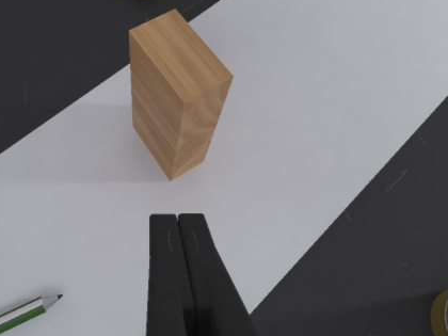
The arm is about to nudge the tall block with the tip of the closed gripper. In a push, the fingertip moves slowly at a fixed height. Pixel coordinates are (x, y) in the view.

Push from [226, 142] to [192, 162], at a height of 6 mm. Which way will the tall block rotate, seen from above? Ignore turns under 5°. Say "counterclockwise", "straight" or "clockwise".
clockwise
